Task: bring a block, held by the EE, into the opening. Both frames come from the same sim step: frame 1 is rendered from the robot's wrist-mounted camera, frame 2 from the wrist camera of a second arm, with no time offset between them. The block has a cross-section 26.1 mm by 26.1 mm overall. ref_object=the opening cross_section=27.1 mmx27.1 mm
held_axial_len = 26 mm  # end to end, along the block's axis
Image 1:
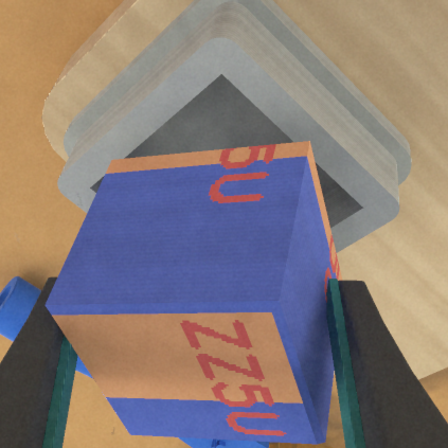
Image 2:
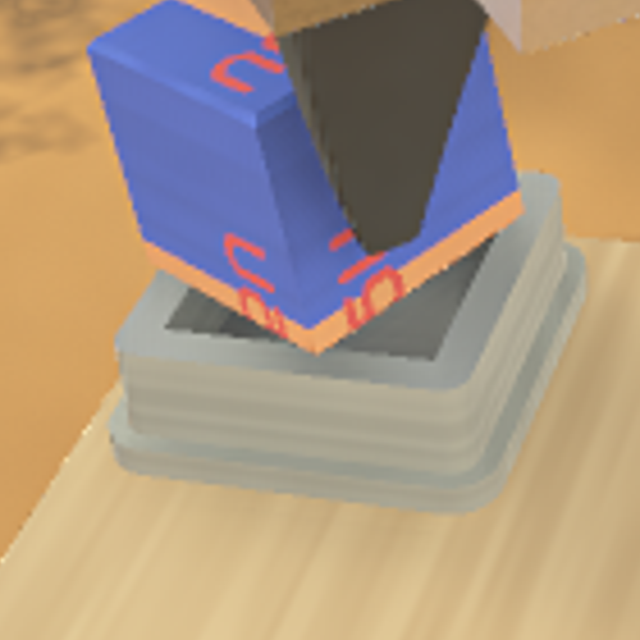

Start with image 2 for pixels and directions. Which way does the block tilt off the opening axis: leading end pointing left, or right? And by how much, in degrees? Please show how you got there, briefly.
Leading end at (337, 243)
10 mm back along its center line: (315, 158)
If it were straight, that would be at (326, 158)
The difference has a component of 10.6 px left
At about 10.63 px/mm, that's 10.6 / 10.63 = 1.0 mm
Its rear end leans asin(1.0 / 10) = 6° that way, so its leading end points right
Answer: 6° right
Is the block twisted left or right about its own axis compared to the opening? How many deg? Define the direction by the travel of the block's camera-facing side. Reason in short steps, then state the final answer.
Across its leading end, its midline runs from (238, 309) to (431, 182)
Matched to the opening, that would run from (293, 322) to (378, 171)
So it's rolled about 31° left
Answer: 31° left
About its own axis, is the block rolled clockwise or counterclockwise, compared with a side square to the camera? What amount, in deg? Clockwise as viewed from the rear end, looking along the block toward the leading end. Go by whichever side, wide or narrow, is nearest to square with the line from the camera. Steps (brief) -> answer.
Across its leading end, its midline runs from (238, 309) to (431, 182)
Square to the camera, that would run from (212, 277) to (460, 210)
So it's rolled about 31° counterclockwise
Answer: 31° counterclockwise
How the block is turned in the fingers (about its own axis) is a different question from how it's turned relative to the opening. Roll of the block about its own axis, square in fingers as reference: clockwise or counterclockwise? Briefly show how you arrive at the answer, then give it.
Across its leading end, its midline runs from (238, 309) to (431, 182)
Square in the fingers, that would run from (220, 293) to (451, 195)
So it's rolled about 17° counterclockwise
Answer: counterclockwise
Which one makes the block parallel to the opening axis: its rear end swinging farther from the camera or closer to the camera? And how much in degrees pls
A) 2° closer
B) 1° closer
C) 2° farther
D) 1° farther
A
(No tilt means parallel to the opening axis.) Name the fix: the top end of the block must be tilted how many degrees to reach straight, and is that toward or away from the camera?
2 degrees toward the camera
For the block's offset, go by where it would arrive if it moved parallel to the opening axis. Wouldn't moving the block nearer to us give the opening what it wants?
No
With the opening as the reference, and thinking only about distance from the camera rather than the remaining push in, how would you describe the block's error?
Closer to the camera than the target
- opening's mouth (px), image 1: (223, 197)
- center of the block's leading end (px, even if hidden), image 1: (233, 222)
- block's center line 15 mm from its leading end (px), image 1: (210, 307)
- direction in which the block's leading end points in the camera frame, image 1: [0.22, -0.72, 0.66]
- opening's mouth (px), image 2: (344, 259)
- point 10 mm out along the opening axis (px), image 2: (333, 175)
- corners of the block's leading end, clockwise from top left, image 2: (162, 267), (354, 145), (514, 220), (319, 354)
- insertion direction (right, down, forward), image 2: [0.05, 0.88, 0.48]
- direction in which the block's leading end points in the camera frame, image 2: [0.16, 0.87, 0.46]
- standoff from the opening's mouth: 3.6 mm
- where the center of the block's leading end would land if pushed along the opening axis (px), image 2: (341, 273)
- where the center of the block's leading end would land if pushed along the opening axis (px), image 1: (236, 205)
